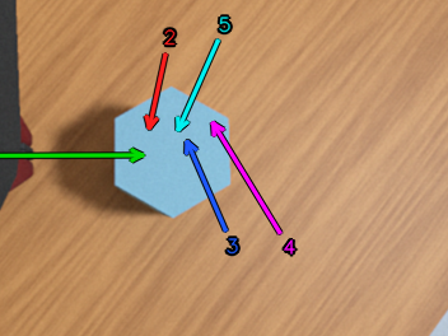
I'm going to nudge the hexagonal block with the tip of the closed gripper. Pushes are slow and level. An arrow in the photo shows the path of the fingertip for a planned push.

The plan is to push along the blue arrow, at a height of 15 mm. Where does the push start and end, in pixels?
From [225, 230] to [187, 141]

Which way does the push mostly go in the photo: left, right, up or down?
up

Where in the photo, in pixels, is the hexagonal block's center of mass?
[167, 157]

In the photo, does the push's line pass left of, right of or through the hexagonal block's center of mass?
Right of it

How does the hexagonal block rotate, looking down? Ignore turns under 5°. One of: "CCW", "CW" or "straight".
CCW
